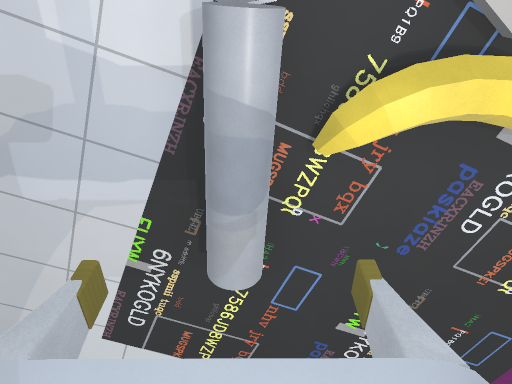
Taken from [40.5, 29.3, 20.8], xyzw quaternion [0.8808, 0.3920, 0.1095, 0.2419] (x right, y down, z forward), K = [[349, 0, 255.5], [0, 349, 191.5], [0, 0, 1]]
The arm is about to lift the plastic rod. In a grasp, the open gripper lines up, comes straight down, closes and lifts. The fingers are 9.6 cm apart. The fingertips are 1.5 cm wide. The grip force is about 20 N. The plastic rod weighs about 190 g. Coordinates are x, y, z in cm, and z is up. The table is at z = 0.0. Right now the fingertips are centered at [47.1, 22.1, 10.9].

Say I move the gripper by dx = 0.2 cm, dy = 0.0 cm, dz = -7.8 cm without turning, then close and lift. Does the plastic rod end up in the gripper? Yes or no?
No

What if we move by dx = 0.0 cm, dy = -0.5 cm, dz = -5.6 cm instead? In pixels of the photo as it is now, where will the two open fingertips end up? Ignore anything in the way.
[138, 204] and [320, 204]

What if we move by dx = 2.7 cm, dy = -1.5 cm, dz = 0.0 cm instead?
[136, 328] and [360, 327]

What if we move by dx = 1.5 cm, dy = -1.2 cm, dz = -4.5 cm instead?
[147, 241] and [330, 240]

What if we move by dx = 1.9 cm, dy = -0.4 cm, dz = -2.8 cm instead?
[155, 260] and [355, 259]
